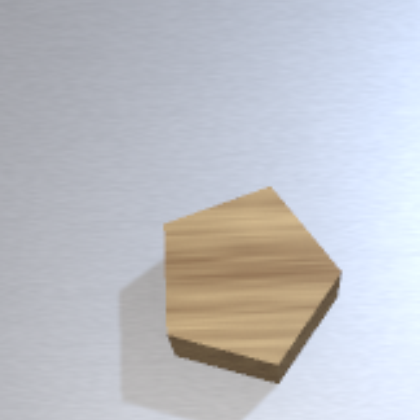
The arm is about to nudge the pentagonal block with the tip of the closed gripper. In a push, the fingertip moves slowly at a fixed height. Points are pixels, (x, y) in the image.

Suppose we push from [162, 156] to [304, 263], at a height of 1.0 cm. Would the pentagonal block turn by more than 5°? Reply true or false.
true
